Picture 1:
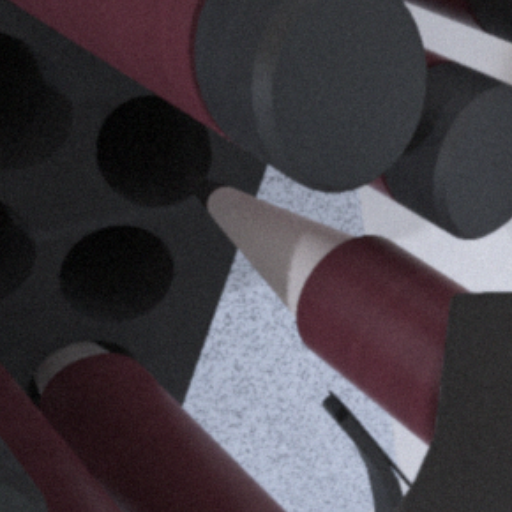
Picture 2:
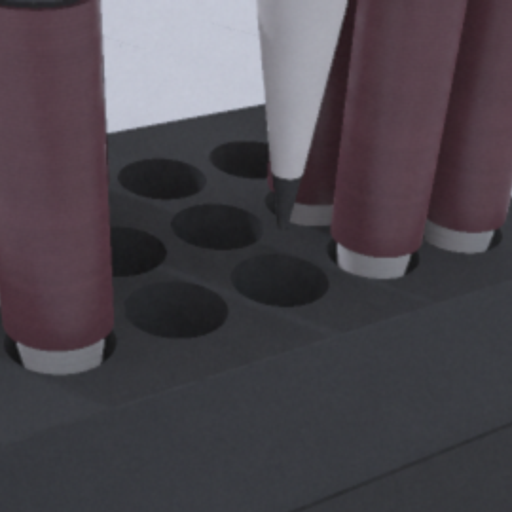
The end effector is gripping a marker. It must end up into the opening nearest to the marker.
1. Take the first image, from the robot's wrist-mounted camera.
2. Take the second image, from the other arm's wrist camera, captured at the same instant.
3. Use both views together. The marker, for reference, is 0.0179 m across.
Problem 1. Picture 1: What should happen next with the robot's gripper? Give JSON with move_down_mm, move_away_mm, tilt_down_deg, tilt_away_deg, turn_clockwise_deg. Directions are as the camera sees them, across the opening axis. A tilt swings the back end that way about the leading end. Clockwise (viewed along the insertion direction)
{"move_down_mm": -0.3, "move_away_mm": 0.1, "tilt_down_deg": 0, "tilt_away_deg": 0, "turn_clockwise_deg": 0}
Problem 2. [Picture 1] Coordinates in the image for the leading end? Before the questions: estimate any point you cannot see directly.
[188, 178]
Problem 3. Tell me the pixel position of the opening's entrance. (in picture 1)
[157, 154]
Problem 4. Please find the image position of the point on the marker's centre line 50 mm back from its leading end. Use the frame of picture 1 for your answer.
[394, 326]
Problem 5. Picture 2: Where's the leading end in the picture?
[282, 228]
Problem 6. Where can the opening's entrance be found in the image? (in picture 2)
[279, 279]
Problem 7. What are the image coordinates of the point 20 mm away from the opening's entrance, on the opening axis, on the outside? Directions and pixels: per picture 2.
[288, 177]
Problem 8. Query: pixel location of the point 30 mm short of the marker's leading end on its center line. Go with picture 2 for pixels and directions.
[296, 53]
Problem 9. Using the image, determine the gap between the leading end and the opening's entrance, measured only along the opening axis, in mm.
10.4 mm
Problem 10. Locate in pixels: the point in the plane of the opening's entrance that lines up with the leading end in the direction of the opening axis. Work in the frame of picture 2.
[278, 279]
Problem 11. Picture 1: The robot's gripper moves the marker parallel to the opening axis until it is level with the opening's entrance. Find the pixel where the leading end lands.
[155, 154]
